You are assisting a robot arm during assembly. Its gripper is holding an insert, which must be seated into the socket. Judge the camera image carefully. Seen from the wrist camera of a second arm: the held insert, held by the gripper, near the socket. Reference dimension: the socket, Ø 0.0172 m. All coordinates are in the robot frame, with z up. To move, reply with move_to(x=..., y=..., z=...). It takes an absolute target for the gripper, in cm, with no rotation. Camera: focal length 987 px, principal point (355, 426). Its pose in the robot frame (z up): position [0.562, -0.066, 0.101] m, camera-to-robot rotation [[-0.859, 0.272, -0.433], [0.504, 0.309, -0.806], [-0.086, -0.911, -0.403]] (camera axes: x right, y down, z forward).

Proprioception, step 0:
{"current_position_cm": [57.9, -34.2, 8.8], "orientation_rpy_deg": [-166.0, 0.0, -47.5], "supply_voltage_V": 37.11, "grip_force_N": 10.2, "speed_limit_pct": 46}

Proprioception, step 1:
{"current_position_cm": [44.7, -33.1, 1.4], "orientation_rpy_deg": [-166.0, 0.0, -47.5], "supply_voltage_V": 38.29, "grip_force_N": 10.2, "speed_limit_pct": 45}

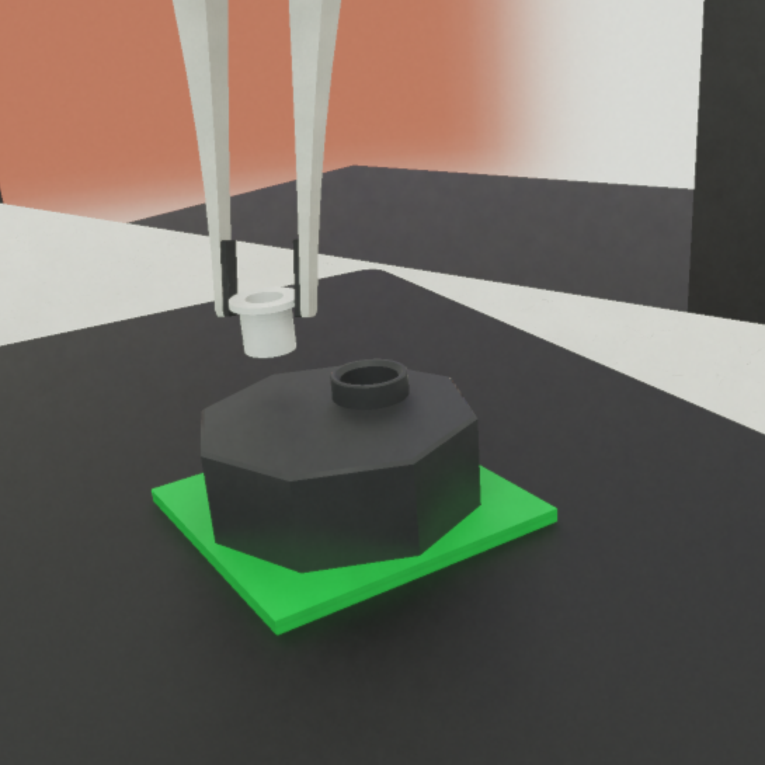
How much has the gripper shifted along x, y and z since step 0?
[-13.2, 1.1, -7.4]
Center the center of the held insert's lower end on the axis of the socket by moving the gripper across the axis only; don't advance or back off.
move_to(x=43.0, y=-30.2, z=1.4)
